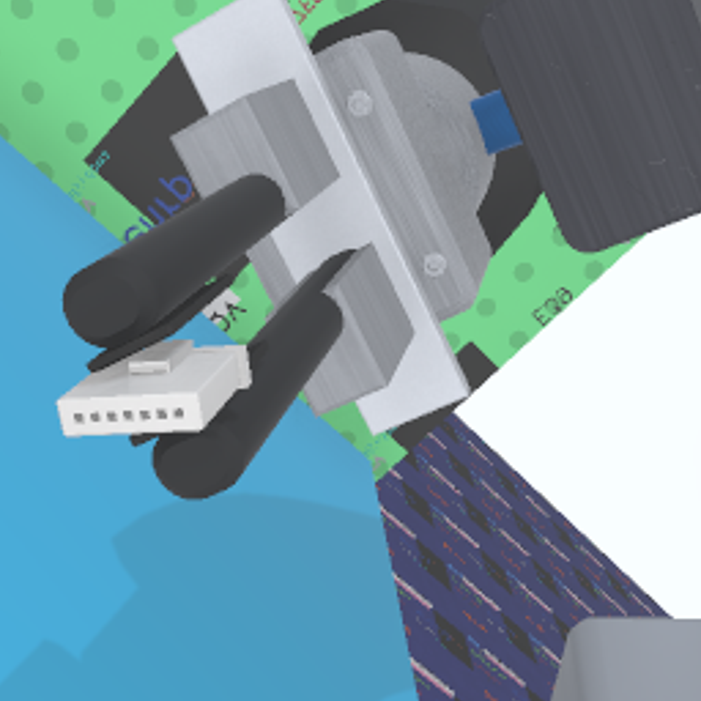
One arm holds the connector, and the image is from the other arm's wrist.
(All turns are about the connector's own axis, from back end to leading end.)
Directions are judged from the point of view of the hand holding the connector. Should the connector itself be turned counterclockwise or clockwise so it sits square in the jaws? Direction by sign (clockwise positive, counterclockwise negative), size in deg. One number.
21
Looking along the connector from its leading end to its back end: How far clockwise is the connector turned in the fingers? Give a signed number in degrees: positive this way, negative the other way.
21
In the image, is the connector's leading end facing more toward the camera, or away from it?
toward
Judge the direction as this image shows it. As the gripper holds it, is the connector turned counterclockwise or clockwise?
clockwise
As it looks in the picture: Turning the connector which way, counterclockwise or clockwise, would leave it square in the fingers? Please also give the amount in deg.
21 degrees counterclockwise
